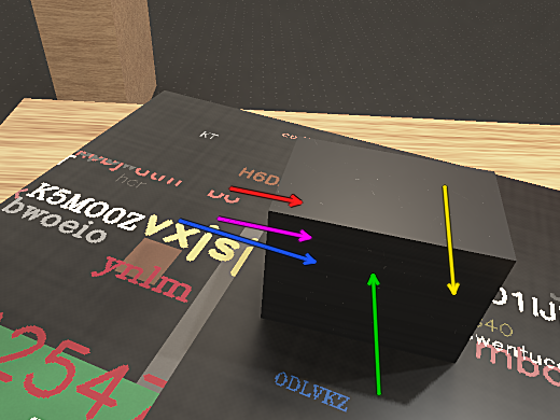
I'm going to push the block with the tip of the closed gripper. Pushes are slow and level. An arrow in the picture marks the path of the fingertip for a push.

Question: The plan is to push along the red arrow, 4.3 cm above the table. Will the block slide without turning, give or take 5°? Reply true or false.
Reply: true
